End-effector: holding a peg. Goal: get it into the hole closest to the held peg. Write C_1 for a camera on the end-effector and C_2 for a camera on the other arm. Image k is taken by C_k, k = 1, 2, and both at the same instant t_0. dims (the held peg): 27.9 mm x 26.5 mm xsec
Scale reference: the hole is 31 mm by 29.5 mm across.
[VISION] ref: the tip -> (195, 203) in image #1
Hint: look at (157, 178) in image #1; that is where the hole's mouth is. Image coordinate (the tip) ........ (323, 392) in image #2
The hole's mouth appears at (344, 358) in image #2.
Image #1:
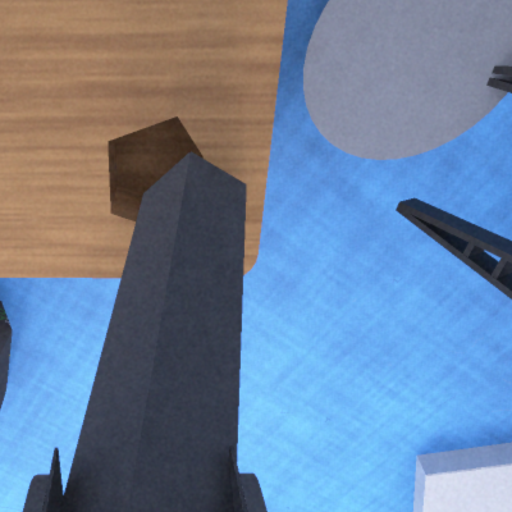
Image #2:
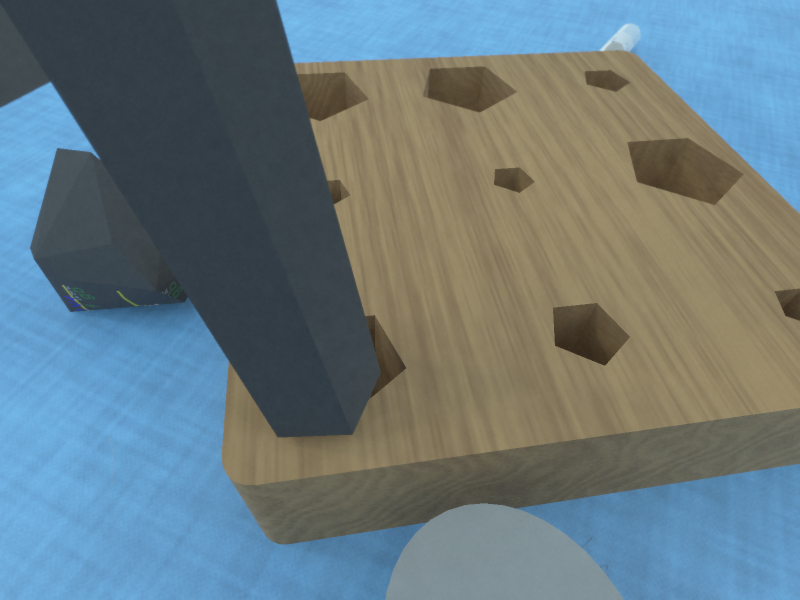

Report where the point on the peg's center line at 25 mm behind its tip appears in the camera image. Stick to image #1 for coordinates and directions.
(188, 253)
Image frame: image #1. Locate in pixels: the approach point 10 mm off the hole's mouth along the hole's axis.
(156, 190)
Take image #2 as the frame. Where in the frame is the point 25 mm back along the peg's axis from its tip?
(292, 324)
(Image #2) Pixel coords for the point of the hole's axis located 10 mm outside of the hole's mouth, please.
(342, 335)
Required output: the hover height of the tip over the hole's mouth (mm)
2.7
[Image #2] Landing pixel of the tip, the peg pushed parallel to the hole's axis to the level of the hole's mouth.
(323, 397)
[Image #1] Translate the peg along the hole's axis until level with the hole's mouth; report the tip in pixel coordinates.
(195, 200)
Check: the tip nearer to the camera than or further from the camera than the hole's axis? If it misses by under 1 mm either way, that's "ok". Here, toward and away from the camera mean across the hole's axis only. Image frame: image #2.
Nearer
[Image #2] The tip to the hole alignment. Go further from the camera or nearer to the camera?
Further
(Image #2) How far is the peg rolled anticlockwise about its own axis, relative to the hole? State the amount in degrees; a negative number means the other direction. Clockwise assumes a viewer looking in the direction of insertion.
25
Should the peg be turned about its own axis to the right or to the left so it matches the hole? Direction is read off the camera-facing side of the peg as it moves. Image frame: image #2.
Left
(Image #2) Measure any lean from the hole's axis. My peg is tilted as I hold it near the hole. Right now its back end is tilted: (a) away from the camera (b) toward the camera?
a
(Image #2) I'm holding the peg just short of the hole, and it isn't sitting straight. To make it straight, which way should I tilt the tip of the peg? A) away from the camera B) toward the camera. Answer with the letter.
A
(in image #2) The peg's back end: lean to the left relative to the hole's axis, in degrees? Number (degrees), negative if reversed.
9
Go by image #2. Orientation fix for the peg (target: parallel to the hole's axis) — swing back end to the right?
Yes
